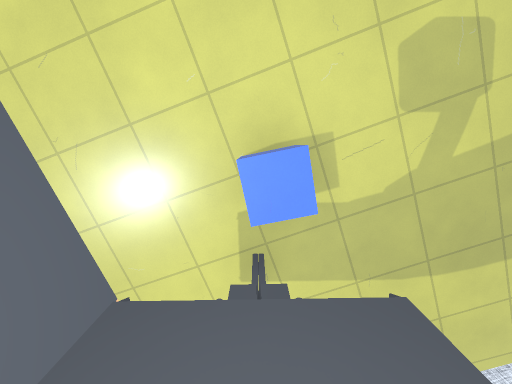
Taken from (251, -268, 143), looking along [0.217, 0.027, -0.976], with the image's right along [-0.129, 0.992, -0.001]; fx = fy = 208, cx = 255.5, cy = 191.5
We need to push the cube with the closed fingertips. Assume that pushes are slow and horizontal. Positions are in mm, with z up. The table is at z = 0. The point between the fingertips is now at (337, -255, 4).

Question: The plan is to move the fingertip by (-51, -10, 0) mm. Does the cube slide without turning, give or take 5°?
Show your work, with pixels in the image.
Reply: The push goes from (258, 264) to (253, 196).
In the image, it goes mostly up.
The center of mass is at (275, 181).
The push's line passes left of the center of mass.
Pushing up, left of the center of mass, turns it clockwise.
Answer: No

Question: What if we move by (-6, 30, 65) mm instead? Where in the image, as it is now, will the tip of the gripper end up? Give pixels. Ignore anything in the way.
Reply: (329, 342)

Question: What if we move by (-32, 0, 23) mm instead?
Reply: (265, 237)
